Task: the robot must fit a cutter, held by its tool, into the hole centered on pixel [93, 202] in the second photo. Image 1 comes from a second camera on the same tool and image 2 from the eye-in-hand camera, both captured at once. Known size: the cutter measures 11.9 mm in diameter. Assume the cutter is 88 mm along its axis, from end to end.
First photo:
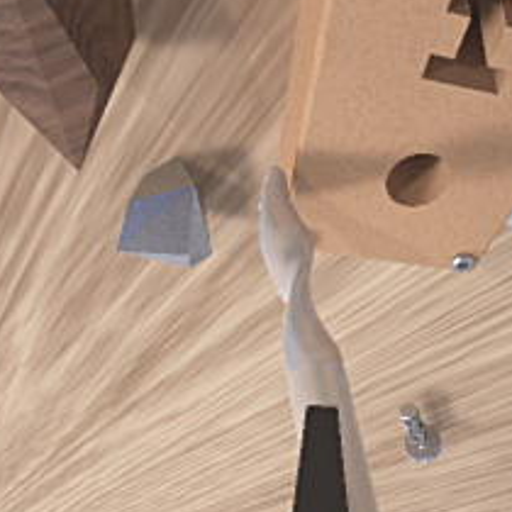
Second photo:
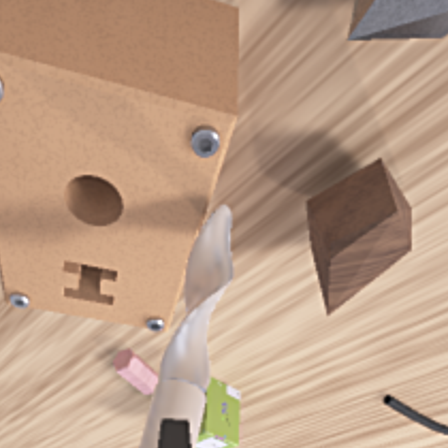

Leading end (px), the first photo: (276, 188)
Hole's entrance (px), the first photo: (417, 181)
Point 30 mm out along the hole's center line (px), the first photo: (428, 290)
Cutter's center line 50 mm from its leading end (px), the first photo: (317, 381)
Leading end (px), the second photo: (221, 224)
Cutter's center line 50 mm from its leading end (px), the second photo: (179, 396)
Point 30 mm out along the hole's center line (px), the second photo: (80, 300)
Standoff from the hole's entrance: 3.4 mm
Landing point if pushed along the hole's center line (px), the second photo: (221, 213)
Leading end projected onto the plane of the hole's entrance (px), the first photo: (276, 176)
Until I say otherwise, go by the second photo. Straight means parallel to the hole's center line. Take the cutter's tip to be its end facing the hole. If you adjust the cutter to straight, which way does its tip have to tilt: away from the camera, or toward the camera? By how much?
Away from the camera, 2 degrees
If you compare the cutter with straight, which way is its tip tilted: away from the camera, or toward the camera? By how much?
Toward the camera, 2 degrees
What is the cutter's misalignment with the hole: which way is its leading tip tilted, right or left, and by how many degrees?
Right, 9 degrees
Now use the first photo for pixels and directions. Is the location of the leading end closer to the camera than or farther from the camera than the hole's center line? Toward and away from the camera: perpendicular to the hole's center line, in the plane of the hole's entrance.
Closer
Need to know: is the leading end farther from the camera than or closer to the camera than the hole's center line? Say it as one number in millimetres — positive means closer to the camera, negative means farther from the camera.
+4.5
